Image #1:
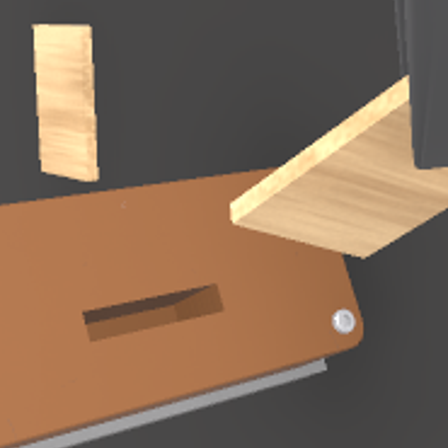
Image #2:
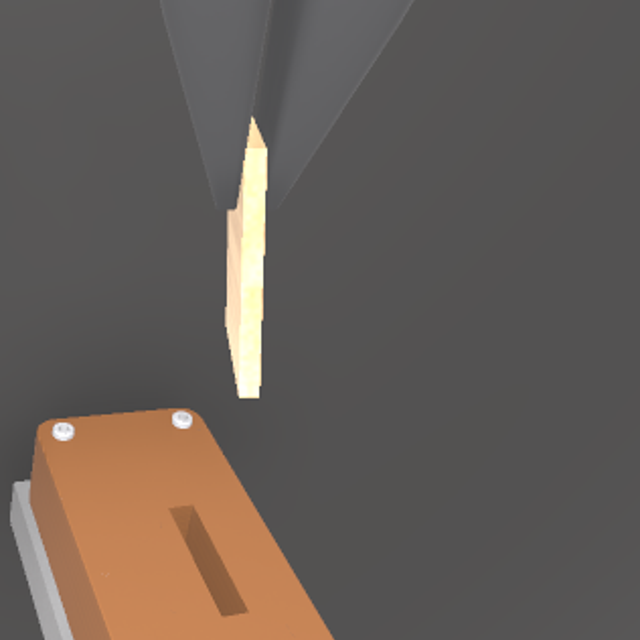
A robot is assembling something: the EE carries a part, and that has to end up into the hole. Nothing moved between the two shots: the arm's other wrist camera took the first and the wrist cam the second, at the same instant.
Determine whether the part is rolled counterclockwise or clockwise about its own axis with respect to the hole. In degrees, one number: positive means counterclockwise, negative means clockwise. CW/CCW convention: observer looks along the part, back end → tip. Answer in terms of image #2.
-19
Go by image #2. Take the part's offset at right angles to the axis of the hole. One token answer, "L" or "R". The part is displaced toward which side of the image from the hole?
L
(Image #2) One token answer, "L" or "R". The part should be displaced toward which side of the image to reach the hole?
R
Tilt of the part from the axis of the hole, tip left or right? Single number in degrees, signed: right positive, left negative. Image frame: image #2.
+10
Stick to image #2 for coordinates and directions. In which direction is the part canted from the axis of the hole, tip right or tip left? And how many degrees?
Right, 10°
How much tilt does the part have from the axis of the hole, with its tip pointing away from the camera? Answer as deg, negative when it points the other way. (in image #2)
-3
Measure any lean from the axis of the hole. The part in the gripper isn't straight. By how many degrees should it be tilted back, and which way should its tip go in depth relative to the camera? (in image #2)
3°, tip away from the camera
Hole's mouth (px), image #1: (156, 311)
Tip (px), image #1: (299, 232)
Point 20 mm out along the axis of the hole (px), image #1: (213, 282)
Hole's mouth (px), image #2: (206, 557)
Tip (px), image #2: (241, 359)
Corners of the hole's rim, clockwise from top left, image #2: (168, 508), (193, 504), (249, 612), (221, 617)
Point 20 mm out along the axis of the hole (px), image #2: (225, 473)
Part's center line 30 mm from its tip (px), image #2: (245, 193)
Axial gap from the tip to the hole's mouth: 44 mm
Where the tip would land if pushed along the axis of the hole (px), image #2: (198, 553)
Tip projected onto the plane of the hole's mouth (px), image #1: (160, 304)
